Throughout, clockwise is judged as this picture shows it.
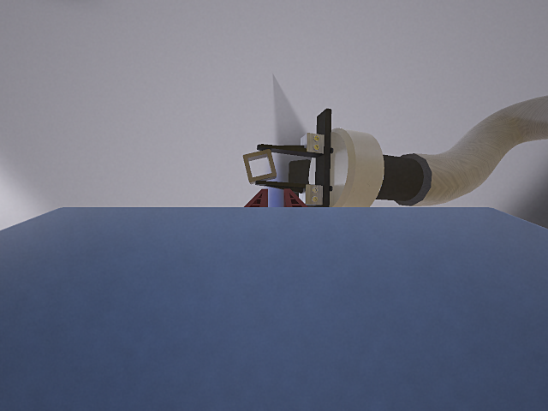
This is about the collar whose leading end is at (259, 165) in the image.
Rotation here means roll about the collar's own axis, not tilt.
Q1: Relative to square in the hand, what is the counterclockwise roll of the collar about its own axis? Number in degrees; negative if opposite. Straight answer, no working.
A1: 16

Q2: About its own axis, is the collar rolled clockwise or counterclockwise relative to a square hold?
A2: Counterclockwise
